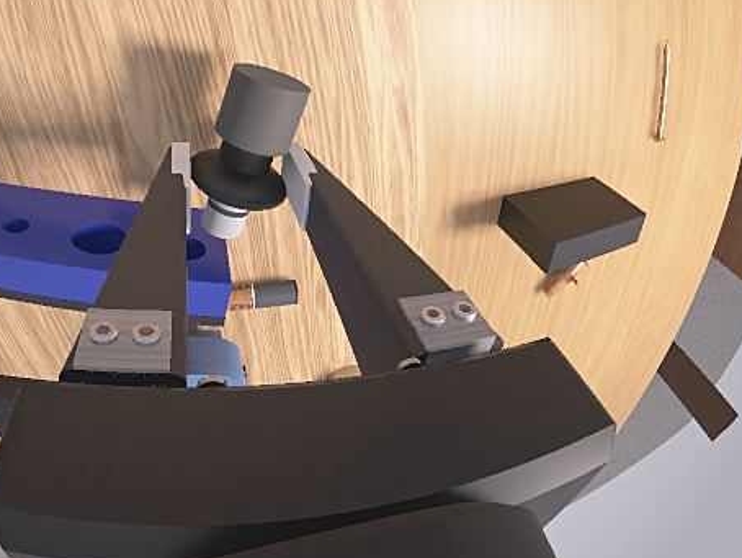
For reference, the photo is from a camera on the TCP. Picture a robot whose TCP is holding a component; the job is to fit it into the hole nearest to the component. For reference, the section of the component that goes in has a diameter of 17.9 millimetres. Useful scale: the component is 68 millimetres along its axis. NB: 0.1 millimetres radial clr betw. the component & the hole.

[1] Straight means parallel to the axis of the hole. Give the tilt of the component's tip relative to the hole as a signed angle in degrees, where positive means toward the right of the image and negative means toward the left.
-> -8°
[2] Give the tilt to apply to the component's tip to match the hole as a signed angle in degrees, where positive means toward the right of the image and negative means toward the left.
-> +8°
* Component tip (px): (220, 227)
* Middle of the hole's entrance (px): (185, 247)
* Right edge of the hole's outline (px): (205, 251)
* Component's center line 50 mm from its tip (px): (257, 120)
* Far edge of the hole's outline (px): (188, 236)
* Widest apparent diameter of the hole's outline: 41 px
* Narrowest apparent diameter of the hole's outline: 23 px
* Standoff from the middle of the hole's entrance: 13 mm
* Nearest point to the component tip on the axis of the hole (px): (189, 222)
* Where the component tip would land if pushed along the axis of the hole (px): (215, 252)
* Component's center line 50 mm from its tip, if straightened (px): (240, 116)
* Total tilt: 8°
